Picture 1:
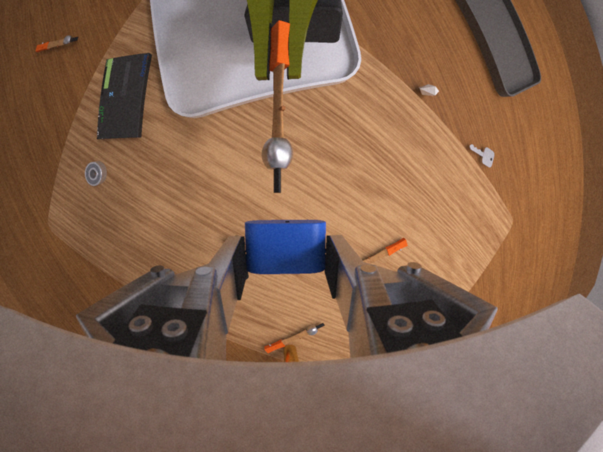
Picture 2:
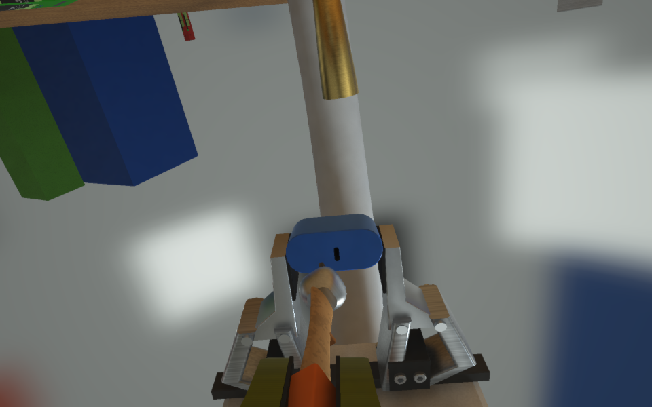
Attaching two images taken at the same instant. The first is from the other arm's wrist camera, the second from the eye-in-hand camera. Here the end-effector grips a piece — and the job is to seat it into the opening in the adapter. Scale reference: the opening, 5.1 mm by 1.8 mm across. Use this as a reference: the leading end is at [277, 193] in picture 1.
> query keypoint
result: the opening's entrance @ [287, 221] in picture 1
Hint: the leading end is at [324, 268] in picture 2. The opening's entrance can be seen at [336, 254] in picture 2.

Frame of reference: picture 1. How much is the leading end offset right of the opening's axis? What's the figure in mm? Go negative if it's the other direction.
-4.0

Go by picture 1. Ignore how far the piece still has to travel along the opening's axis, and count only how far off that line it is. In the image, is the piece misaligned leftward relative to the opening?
Yes

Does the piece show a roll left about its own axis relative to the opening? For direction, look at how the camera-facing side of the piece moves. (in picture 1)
No

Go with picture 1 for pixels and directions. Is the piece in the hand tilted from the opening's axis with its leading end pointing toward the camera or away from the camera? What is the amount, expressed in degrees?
0.0°

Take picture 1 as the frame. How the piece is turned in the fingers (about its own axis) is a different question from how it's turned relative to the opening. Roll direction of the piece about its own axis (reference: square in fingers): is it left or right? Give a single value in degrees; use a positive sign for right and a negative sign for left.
32.0

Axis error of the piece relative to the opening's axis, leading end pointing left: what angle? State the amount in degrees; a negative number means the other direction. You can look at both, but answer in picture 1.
0.0
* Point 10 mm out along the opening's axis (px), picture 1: [287, 197]
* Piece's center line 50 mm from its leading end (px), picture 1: [278, 78]
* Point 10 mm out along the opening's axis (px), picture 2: [336, 265]
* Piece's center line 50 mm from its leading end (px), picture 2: [317, 368]
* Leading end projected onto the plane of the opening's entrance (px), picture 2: [325, 255]
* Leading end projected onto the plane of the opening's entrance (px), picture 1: [277, 221]
